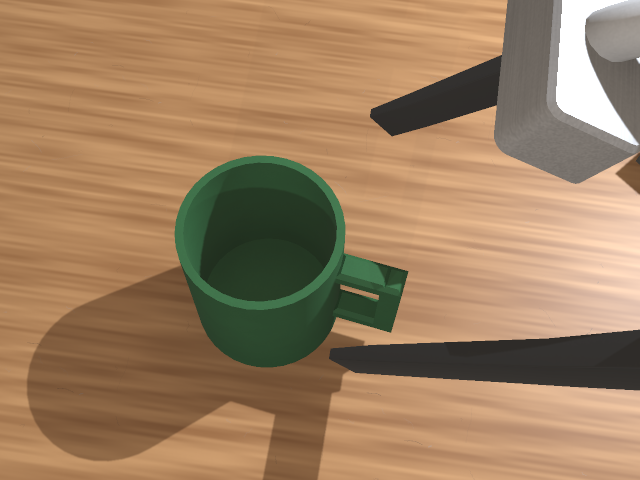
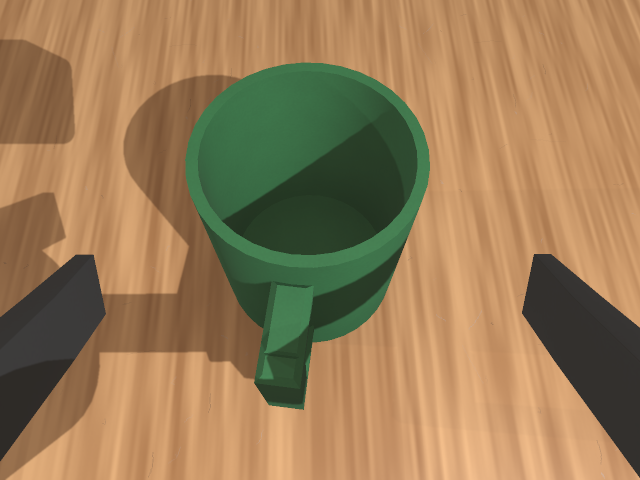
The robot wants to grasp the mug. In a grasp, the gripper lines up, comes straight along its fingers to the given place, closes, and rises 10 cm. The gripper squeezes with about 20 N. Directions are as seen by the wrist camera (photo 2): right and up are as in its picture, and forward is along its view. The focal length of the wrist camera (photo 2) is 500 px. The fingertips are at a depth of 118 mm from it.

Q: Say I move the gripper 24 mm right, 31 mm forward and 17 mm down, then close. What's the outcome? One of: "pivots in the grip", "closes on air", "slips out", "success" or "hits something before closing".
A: success

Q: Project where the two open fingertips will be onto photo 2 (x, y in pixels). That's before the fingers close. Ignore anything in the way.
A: (227, 333) and (565, 332)

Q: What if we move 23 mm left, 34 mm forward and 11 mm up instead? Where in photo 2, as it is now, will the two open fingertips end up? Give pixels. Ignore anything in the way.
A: (74, 239) and (406, 239)
